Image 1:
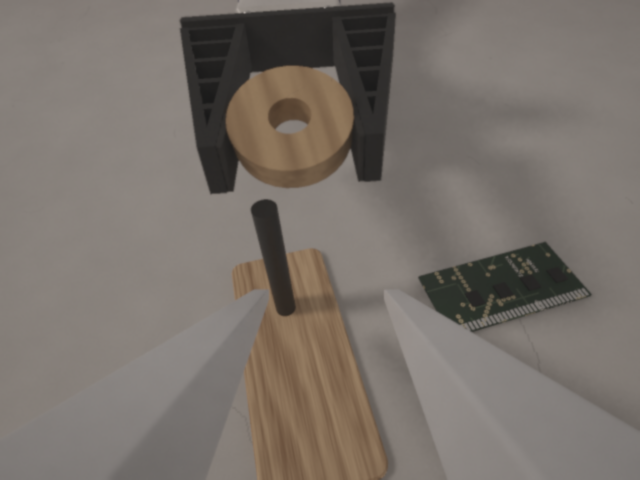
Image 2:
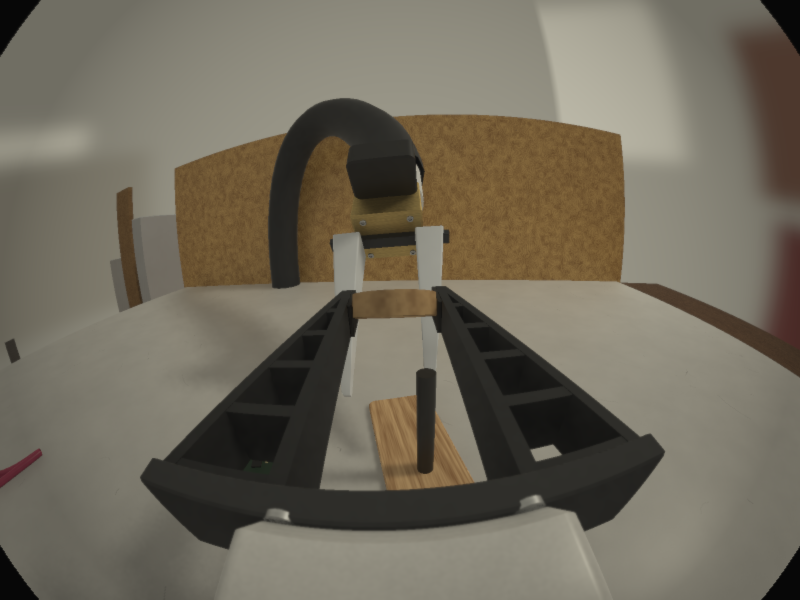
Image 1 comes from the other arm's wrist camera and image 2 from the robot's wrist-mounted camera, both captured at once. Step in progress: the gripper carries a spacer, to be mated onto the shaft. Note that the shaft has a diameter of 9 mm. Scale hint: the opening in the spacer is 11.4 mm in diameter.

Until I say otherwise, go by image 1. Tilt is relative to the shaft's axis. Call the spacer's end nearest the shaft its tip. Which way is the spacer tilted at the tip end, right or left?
Right
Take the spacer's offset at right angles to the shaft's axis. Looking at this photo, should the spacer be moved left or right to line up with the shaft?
It should be moved left.
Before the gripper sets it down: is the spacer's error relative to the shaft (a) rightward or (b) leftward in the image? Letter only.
a
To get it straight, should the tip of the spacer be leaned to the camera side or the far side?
Lean it 20° to the camera side.
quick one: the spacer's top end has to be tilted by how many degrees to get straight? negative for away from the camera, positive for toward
-20°
